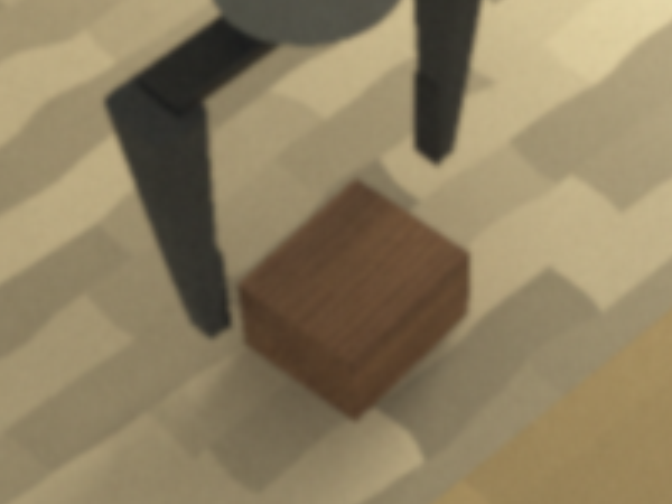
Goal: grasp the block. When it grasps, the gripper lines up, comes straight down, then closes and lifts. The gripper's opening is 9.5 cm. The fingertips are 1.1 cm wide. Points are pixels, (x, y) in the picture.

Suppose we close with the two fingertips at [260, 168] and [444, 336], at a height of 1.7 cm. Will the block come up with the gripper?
Yes
